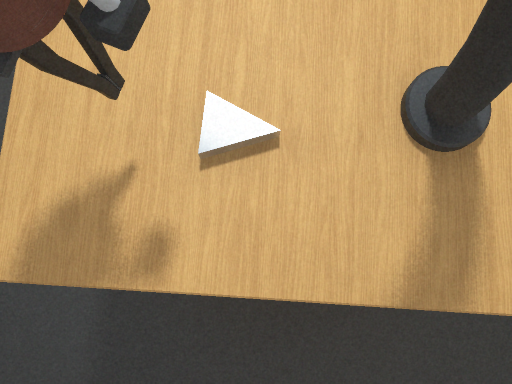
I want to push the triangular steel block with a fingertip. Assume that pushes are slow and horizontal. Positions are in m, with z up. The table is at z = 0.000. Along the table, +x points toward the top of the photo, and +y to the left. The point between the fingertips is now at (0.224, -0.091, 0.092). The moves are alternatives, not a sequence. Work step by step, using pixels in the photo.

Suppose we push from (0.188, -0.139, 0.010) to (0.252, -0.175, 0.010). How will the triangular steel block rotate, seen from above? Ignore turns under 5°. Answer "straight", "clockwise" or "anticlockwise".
Center of mass: (229, 128)
Path: (184, 153) to (220, 95)
Looking along the push, its line passes 0.027 m left of the center of mass.
Pushing on the left turns it clockwise.
Answer: clockwise

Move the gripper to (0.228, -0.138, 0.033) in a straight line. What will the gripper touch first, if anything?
Path of the gripper's tip: (116, 89) to (181, 108)
Height above the table: 0.092 m to 0.033 m
Nothing is in the way.
Answer: Nothing

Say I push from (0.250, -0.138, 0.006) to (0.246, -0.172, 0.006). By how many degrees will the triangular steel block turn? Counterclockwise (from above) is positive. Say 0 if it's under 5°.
Center of mass: (229, 128)
Path: (185, 99) to (217, 102)
Looking along the push, its line passes 0.029 m left of the center of mass.
Pushing on the left turns it clockwise.
Answer: -17

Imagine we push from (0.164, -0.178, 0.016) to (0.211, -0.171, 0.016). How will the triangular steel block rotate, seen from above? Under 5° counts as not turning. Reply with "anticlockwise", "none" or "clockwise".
Center of mass: (229, 128)
Path: (221, 175) to (215, 131)
Looking along the push, its line passes 0.014 m left of the center of mass.
Pushing on the left turns it clockwise.
Answer: clockwise

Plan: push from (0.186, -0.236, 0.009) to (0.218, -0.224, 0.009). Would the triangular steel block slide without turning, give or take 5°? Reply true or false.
Center of mass: (229, 128)
Path: (278, 156) to (266, 126)
Looking along the push, its line passes 0.038 m right of the center of mass.
Pushing on the right turns it counterclockwise.
Answer: false

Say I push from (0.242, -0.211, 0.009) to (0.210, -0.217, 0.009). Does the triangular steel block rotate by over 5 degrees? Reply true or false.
Center of mass: (229, 128)
Path: (254, 105) to (259, 133)
Looking along the push, its line passes 0.031 m left of the center of mass.
Pushing on the left turns it clockwise.
Answer: true
